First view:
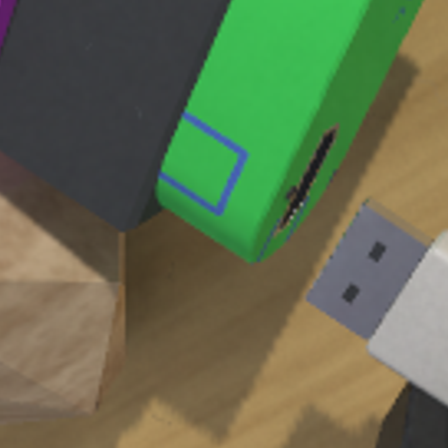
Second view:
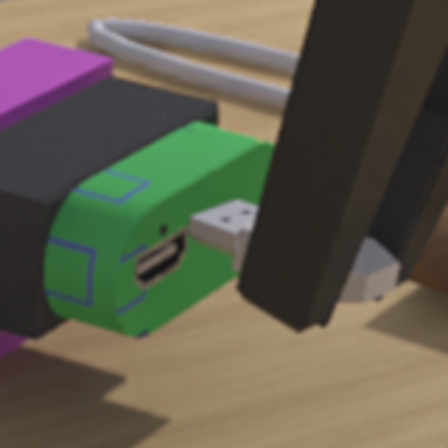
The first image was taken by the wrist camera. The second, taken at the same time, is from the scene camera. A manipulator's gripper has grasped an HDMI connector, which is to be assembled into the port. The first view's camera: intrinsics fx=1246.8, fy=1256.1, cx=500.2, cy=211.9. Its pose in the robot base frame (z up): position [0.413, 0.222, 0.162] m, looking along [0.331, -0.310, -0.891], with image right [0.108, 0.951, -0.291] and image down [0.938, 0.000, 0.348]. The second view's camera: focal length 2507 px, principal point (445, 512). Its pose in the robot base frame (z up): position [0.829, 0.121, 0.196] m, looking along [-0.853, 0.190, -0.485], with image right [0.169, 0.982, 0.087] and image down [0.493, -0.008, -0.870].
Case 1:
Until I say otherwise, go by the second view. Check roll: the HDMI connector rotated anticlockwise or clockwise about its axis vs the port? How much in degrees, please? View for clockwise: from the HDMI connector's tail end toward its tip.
7° clockwise
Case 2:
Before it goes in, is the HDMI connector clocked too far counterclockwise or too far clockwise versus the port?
clockwise
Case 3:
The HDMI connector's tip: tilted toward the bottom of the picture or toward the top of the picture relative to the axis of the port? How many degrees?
4° up
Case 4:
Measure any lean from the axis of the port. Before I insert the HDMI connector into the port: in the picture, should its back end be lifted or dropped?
Lifted
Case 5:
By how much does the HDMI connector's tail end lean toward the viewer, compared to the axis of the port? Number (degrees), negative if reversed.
1
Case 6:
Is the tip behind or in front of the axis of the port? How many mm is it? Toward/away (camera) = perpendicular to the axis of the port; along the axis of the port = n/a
4.1 mm in front
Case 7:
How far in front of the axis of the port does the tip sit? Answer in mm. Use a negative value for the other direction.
4.1
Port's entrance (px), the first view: (308, 177)
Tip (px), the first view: (338, 245)
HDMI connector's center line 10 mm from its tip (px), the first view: (411, 293)
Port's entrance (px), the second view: (161, 260)
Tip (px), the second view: (211, 221)
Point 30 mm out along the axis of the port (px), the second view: (325, 306)
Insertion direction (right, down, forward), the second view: [-0.90, -0.28, 0.34]
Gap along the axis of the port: 8.8 mm
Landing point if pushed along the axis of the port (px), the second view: (162, 207)
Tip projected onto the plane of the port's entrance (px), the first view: (274, 203)
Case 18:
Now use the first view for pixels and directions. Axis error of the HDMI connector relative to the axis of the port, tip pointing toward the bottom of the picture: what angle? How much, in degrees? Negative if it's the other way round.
0
